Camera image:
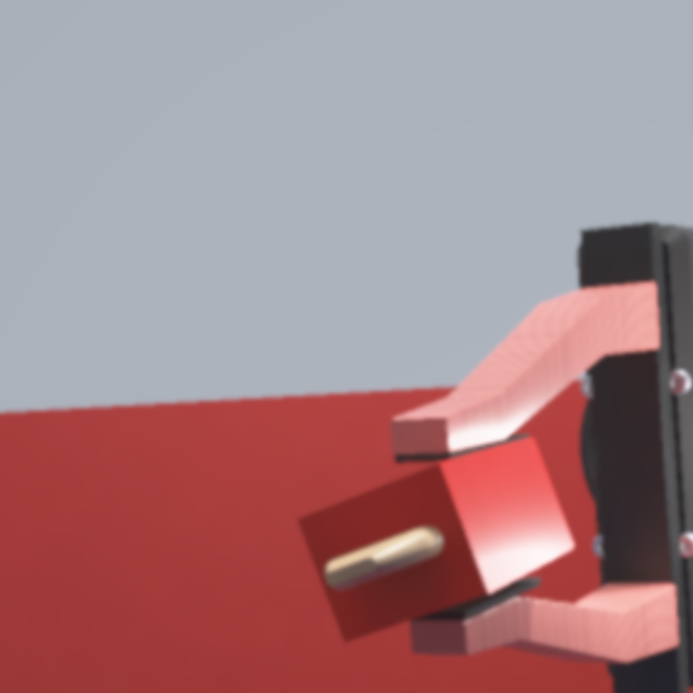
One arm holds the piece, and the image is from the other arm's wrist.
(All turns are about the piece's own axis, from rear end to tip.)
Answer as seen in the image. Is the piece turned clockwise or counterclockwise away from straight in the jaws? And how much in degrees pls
Counterclockwise, 17°
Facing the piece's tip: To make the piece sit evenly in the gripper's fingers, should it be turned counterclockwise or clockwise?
Clockwise
